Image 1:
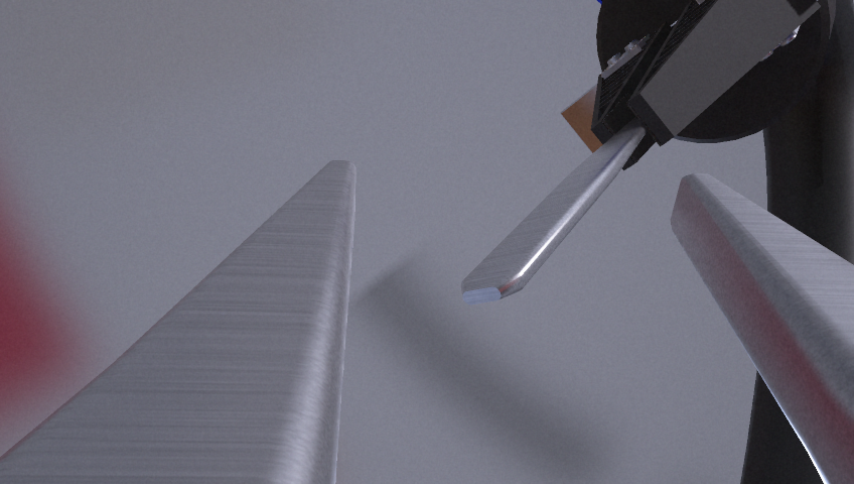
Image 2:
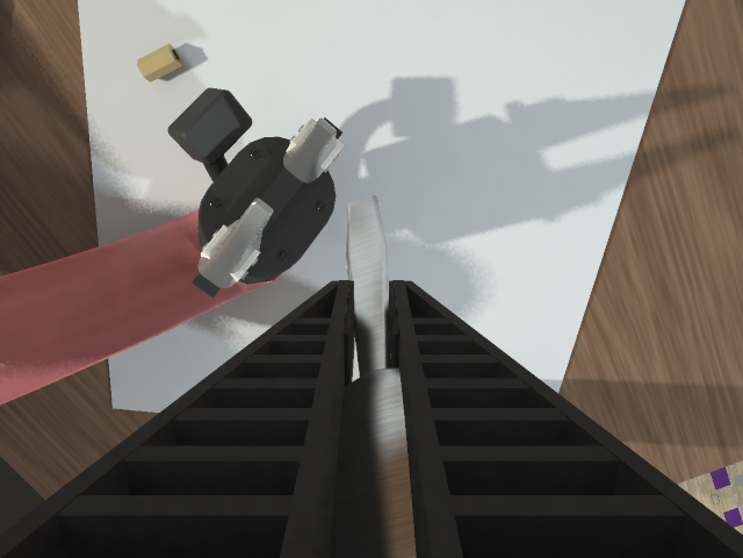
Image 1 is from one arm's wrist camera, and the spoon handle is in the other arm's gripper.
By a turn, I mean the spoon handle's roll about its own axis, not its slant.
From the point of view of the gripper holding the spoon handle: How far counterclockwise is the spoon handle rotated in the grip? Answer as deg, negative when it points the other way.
+20
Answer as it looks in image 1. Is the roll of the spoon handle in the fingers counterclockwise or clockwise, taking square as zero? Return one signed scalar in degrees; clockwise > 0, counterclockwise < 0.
+20
